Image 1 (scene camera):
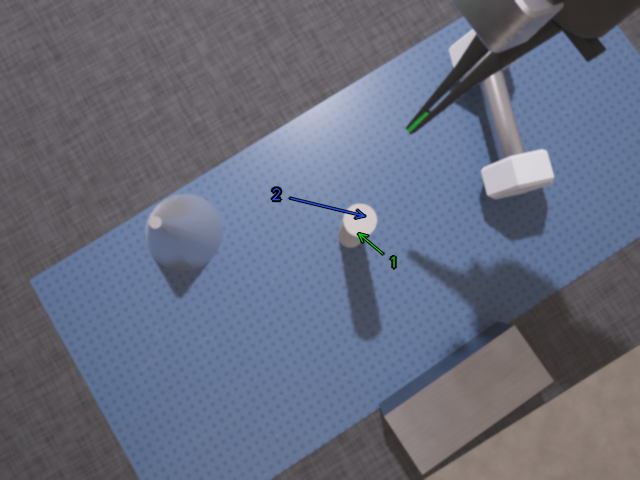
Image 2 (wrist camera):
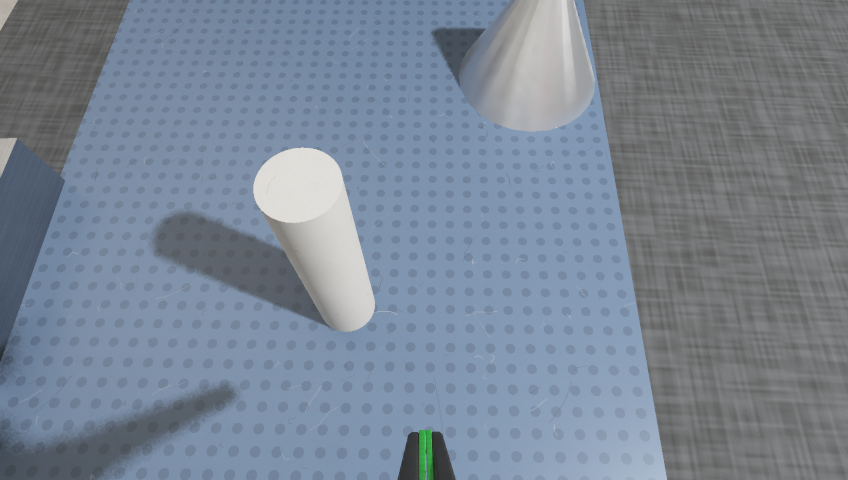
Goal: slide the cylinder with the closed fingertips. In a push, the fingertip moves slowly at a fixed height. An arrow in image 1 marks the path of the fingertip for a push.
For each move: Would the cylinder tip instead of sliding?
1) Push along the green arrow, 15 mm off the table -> No.
